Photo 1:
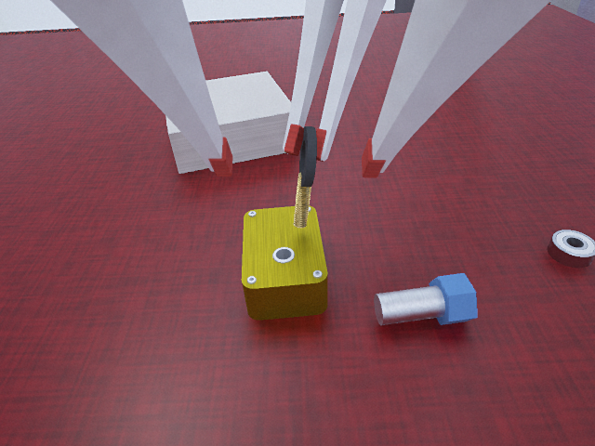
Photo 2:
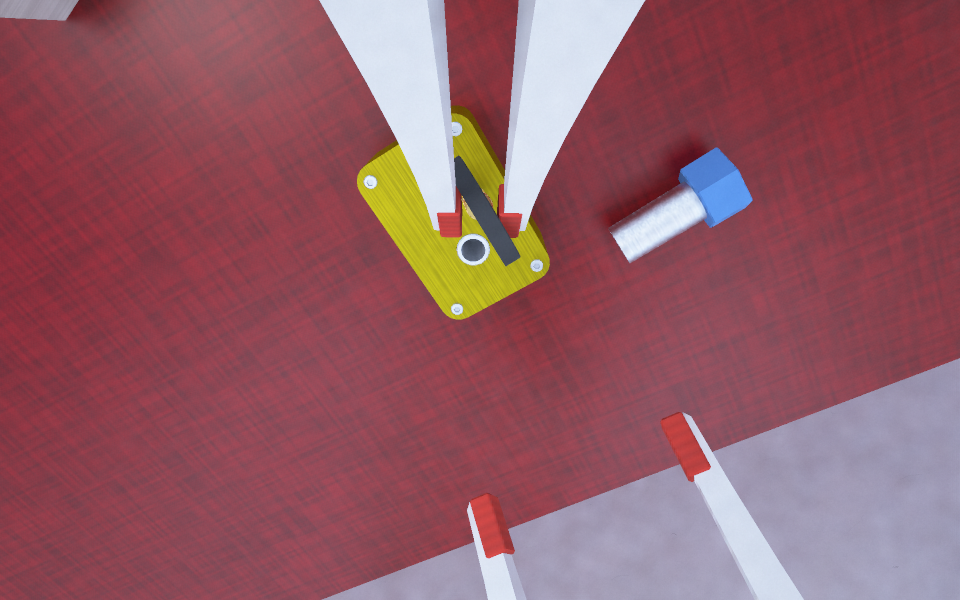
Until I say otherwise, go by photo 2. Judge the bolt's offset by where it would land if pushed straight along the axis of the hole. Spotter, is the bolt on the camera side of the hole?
Yes
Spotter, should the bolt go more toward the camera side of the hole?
No
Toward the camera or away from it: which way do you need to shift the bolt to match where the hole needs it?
Away
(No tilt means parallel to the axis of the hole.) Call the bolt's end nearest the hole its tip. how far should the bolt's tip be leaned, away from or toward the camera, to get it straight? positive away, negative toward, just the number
-9°
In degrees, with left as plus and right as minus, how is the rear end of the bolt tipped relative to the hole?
-4°
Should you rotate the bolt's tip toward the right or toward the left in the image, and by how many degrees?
Toward the right, 4°
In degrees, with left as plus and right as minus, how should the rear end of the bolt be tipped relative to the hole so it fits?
+4°
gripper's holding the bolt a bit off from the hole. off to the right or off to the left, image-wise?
to the left
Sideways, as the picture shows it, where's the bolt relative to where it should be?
Too far left
